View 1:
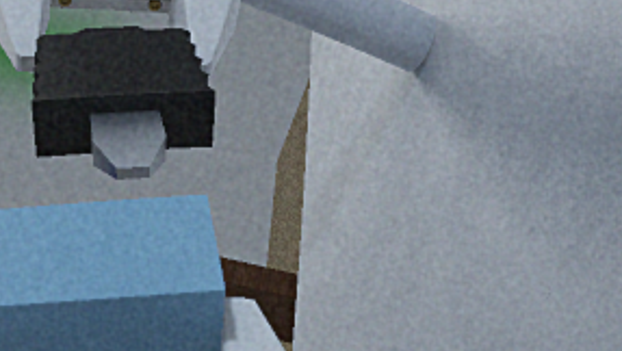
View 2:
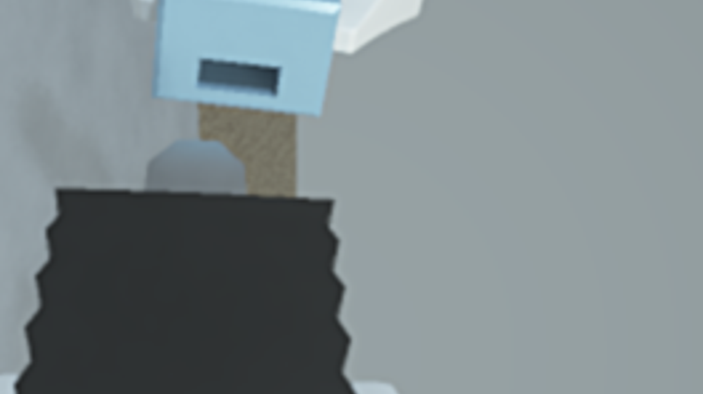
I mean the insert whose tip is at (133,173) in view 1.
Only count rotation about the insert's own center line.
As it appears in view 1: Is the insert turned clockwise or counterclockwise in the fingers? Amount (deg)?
5 degrees counterclockwise
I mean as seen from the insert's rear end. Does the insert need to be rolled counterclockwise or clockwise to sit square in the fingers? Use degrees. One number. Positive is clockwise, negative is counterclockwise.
-5
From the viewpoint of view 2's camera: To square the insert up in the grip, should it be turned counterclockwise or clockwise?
counterclockwise
